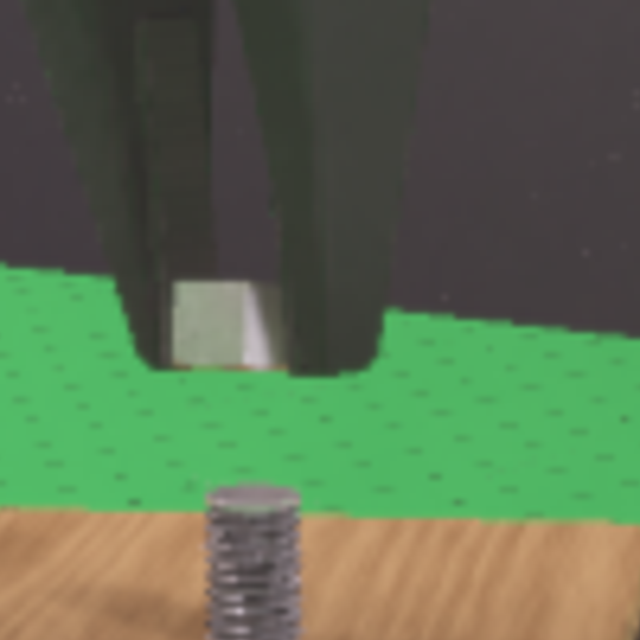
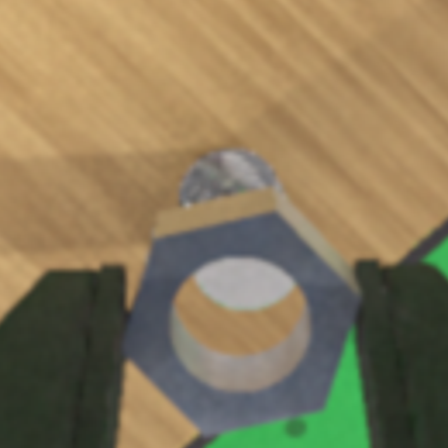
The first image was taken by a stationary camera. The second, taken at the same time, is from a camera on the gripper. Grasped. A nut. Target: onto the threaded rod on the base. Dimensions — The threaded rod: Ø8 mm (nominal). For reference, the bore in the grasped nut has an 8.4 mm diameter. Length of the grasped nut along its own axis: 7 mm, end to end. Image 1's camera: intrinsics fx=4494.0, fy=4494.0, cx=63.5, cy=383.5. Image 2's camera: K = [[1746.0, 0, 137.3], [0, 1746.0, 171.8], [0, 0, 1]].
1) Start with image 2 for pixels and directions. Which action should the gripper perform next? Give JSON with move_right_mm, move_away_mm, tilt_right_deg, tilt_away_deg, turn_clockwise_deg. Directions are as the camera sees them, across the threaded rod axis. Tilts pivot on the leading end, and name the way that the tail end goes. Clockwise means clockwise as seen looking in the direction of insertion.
{"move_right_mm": 1.2, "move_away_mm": 2.6, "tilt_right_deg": 4, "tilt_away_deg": 11, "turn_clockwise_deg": 0}
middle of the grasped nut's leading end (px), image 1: (258, 371)
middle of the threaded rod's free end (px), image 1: (252, 493)
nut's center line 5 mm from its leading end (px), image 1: (261, 308)
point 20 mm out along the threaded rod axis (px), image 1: (249, 244)
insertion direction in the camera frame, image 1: [0.02, 0.98, 0.19]
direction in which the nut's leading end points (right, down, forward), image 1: [-0.05, 1.00, 0.00]
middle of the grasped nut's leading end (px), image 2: (239, 293)
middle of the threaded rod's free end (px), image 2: (249, 261)
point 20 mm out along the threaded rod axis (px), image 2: (291, 405)
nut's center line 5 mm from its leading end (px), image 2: (239, 316)
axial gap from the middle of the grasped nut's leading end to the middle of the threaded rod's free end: 9 mm
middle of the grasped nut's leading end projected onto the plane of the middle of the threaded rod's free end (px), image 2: (223, 233)
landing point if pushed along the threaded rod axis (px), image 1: (260, 486)
